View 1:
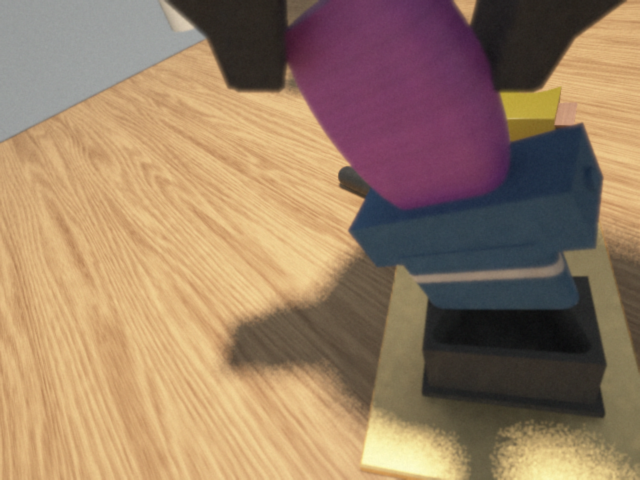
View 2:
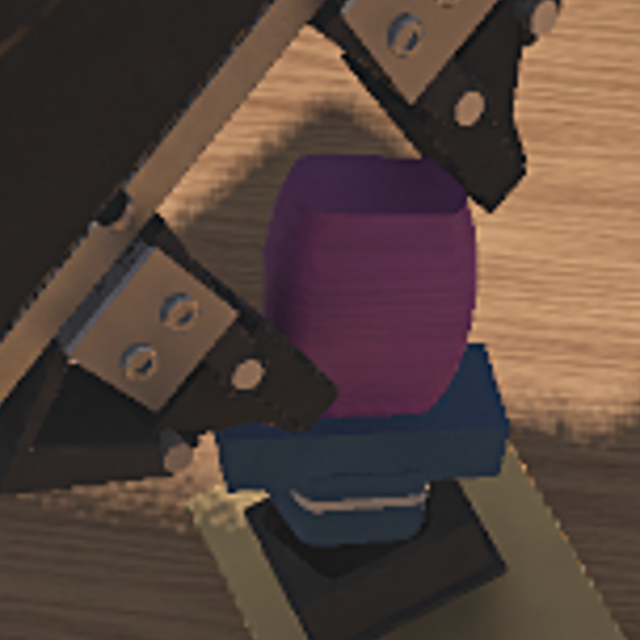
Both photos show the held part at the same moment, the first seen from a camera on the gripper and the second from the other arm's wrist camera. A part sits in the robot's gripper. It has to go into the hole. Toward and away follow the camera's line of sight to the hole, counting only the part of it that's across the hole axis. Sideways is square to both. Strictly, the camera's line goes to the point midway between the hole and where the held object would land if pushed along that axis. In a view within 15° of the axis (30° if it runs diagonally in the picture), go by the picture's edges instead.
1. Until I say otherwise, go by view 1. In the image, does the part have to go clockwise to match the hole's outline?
No.
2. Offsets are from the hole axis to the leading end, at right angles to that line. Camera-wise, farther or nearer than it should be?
Farther
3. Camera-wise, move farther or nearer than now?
Nearer
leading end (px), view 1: (505, 277)
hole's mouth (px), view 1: (505, 312)
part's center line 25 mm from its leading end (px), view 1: (460, 202)
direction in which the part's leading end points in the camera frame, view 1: [0.58, 0.67, 0.46]
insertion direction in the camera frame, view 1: [0.27, 0.71, 0.65]
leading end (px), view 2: (350, 501)
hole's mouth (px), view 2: (358, 514)
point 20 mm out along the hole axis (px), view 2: (326, 460)
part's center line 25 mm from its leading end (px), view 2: (359, 411)
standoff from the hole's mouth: 10 mm
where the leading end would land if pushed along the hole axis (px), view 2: (365, 527)
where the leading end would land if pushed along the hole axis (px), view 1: (505, 302)
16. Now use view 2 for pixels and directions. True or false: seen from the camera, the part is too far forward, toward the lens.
True
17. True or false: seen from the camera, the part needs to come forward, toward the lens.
False
